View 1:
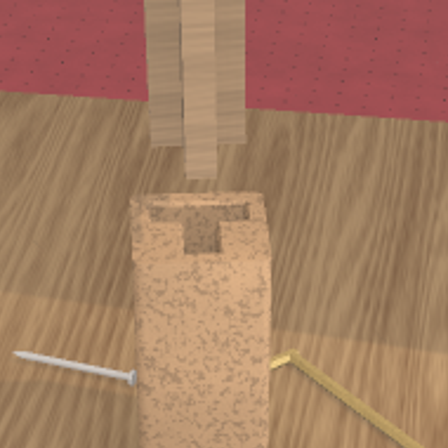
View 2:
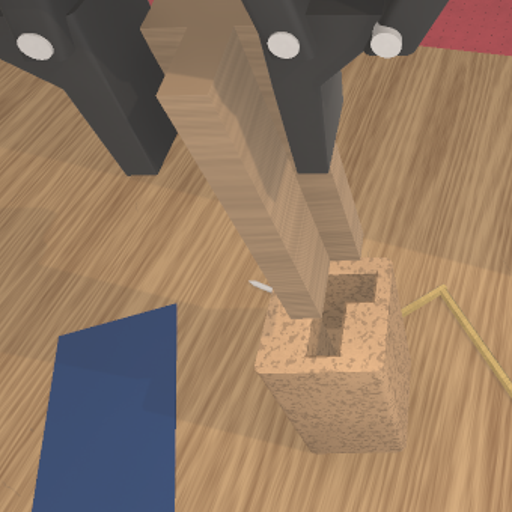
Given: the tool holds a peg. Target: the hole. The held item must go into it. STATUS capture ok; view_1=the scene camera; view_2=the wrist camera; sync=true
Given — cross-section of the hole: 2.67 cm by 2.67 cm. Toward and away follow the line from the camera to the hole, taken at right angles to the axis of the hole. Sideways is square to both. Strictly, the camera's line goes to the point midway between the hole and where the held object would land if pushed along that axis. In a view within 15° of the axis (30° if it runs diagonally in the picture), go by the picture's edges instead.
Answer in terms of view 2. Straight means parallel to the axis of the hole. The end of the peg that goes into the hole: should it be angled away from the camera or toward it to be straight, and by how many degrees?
Toward the camera, 2°
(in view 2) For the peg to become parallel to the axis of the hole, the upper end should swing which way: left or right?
right
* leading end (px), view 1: [199, 153]
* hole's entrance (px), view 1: [199, 226]
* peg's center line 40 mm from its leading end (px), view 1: [195, 13]
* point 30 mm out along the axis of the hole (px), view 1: [198, 127]
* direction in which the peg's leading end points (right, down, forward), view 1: [0.00, 0.73, 0.69]
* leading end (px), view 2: [313, 274]
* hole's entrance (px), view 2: [327, 311]
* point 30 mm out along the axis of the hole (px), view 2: [308, 260]
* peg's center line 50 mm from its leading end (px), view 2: [263, 167]
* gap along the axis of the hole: 22.6 mm
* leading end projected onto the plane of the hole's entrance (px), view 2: [328, 312]
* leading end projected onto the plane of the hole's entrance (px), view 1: [199, 227]
